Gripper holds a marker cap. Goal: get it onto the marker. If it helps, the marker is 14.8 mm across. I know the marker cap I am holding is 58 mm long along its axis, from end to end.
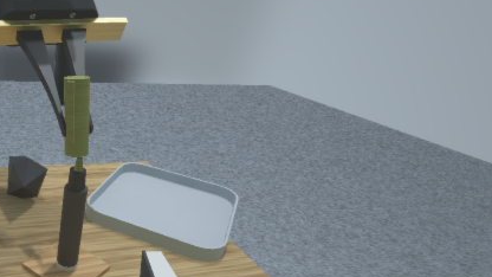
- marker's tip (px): (79, 157)
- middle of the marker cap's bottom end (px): (76, 153)
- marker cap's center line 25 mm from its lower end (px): (76, 122)
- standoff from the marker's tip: 0.26 cm
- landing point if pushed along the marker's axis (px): (76, 156)
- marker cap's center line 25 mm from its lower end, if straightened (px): (80, 123)
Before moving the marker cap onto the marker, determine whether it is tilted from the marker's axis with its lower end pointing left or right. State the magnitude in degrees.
6 degrees right
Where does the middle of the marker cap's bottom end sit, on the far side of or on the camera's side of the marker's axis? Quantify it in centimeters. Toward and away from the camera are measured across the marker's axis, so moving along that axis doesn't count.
Unclear from this view: probably between 0.50 cm to the camera's side and 0.60 cm to the far side. A closer look or another angle would help.
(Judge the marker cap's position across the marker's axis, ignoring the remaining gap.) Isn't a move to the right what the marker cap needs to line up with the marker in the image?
Yes
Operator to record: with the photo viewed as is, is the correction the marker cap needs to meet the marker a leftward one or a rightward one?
Rightward
